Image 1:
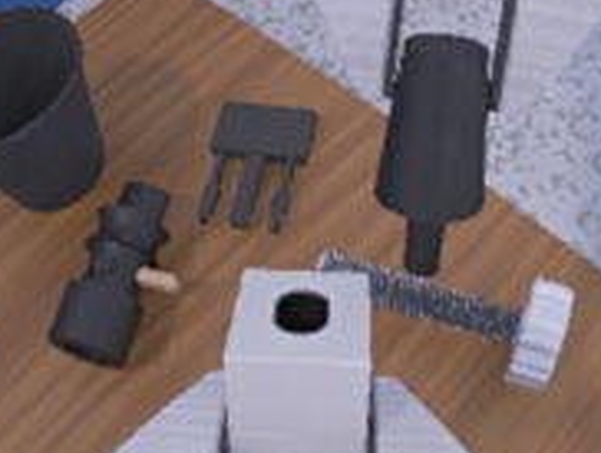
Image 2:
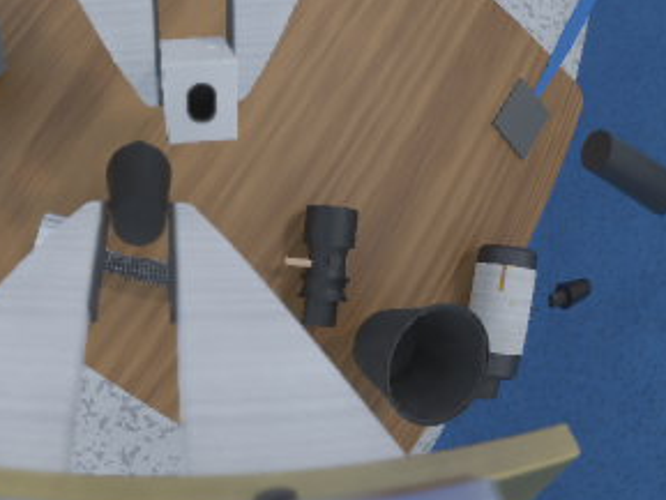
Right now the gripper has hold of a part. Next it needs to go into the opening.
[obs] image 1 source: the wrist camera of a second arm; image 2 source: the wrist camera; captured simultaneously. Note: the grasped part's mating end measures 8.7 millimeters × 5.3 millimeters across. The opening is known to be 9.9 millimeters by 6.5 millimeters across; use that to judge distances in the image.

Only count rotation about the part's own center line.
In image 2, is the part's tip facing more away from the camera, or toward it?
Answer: Away
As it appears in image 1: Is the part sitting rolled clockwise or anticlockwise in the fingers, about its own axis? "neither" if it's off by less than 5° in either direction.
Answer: neither
